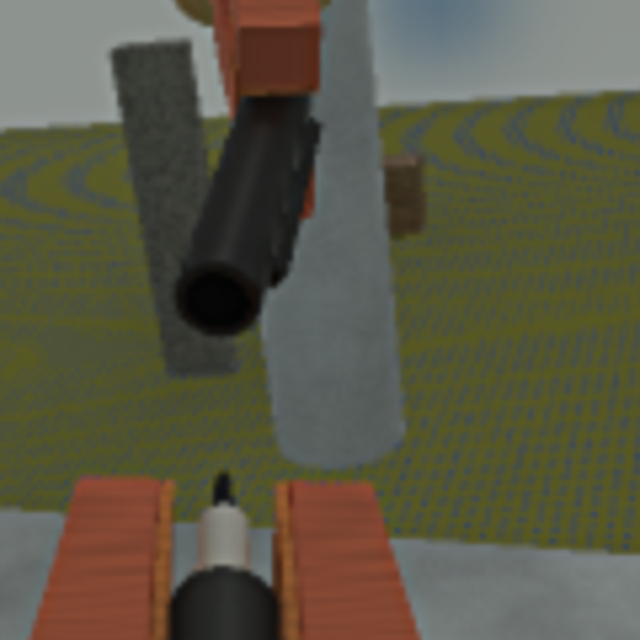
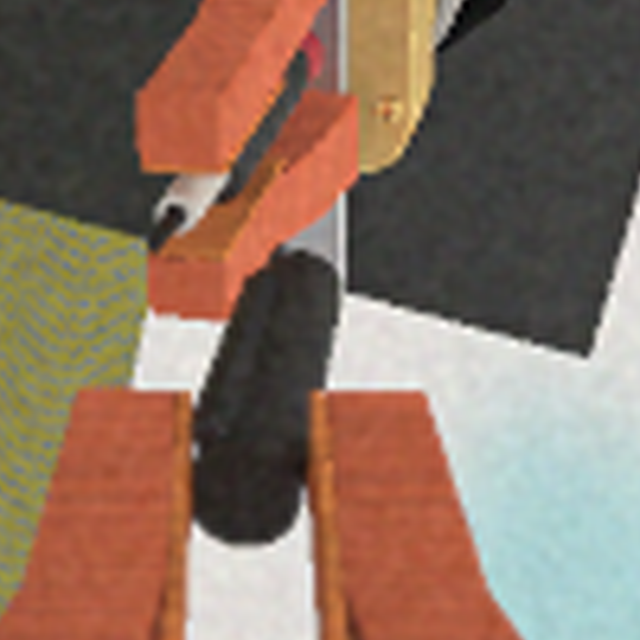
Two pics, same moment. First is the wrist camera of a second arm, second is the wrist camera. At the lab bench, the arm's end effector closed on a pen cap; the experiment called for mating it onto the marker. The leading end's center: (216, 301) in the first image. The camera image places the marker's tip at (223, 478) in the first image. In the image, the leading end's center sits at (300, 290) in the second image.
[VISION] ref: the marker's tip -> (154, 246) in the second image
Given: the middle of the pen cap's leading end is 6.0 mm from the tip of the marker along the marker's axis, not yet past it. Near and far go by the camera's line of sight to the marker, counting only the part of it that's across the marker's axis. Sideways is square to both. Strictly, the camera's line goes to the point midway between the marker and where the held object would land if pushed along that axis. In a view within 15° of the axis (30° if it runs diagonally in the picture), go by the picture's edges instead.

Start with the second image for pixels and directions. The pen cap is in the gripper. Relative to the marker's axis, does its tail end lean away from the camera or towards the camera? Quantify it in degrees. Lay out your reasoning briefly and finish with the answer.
If it were straight, the pen cap would be seen about 31° from end-on
It's seen about 20° from end-on
Its tail end leans 31 - 20 = 11° towards the camera, so its leading end points away from the camera
=> towards, 11 degrees
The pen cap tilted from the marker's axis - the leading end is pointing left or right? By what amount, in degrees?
left, 2 degrees
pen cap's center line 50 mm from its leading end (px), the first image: (271, 120)
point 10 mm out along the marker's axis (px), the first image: (222, 436)
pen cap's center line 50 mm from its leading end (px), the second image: (252, 460)
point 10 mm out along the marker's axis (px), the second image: (130, 280)
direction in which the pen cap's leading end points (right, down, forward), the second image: [0.16, -0.35, 0.93]
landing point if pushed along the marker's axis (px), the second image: (310, 269)
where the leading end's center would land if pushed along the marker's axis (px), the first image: (216, 323)
